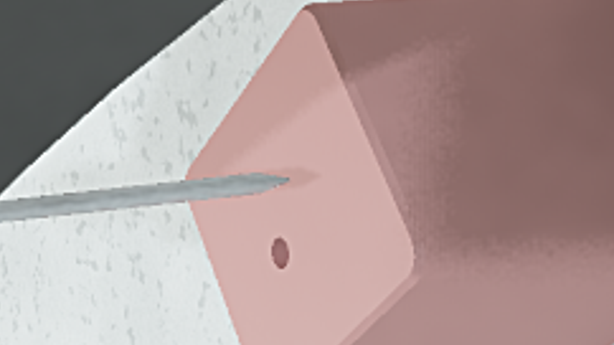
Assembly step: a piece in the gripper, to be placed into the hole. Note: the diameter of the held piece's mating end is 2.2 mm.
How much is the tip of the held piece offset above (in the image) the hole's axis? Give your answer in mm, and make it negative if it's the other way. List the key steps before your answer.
Tip at [289, 179], hole at [280, 253]
Gap along the axis ≈ 10.0 mm
Pushed straight in, it lands at [383, 171]
Its miss has a component of 71.7 px up in the image
Scale that way ≈ 9.34 px/mm
Offset = 71.7 / 9.34 = 7.7 mm
Answer: 7.7

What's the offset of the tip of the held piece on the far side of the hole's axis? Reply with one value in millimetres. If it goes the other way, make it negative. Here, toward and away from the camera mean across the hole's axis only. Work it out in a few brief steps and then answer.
Tip at [289, 179], hole at [280, 253]
Gap along the axis ≈ 10.0 mm
Pushed straight in, it lands at [383, 171]
Its miss has a component of 108.9 px toward the camera
Scale that way ≈ 5.38 px/mm
Offset = 108.9 / 5.38 = 20.2 mm
Answer: -20.2
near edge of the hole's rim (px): [288, 252]
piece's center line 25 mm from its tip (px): [51, 205]
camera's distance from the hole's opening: 19.9 cm
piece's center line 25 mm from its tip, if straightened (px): [50, 202]
